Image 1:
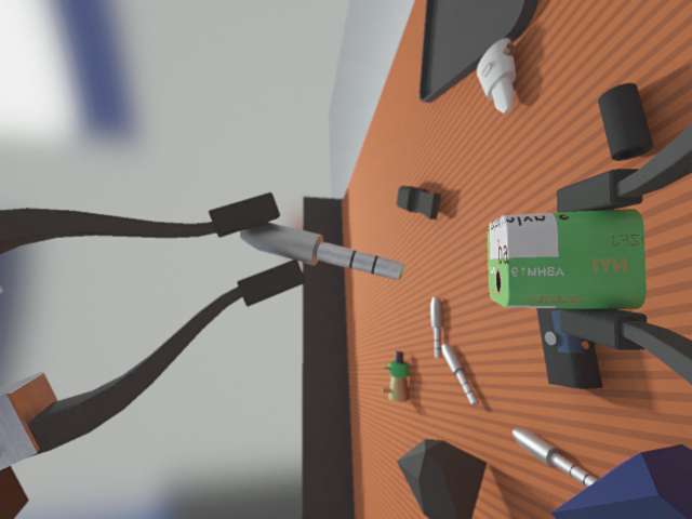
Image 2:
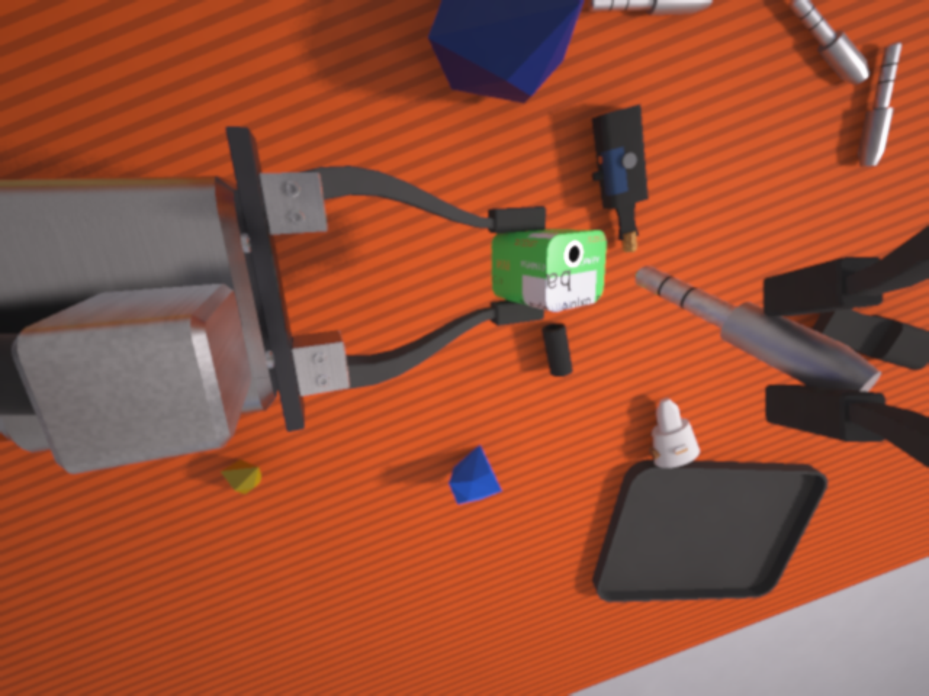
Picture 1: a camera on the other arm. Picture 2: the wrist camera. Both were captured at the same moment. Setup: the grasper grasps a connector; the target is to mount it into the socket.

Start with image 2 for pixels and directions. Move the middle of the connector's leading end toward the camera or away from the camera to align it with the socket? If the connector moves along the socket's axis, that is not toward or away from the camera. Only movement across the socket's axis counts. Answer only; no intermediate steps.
away

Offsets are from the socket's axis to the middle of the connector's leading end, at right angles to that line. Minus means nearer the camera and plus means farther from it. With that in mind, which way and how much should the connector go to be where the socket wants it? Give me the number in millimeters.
+2.4 mm

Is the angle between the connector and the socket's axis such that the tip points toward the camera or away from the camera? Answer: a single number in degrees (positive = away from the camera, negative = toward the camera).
1

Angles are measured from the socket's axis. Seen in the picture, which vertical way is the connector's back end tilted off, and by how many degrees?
Down, 16°

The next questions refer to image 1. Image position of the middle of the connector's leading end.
(403, 272)

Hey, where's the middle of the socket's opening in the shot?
(498, 281)

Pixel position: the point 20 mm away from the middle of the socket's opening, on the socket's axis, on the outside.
(432, 281)

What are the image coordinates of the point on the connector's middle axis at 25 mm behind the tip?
(331, 253)

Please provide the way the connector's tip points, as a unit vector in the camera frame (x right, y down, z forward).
[0.95, 0.25, -0.19]

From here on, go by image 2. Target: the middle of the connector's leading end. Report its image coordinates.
(640, 274)

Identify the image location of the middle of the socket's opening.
(573, 254)

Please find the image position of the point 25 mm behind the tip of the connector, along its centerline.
(717, 312)

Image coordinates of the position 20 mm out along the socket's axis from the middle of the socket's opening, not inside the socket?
(622, 258)

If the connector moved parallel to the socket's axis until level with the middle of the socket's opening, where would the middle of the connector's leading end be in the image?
(567, 264)

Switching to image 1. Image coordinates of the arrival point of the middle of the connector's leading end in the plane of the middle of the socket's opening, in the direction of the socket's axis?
(500, 271)

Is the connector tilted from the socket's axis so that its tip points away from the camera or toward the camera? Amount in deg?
5 degrees away

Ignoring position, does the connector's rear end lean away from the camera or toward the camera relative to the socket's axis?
toward

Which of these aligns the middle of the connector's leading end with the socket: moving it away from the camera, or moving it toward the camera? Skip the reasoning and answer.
away

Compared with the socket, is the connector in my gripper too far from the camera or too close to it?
It's too close to the camera.
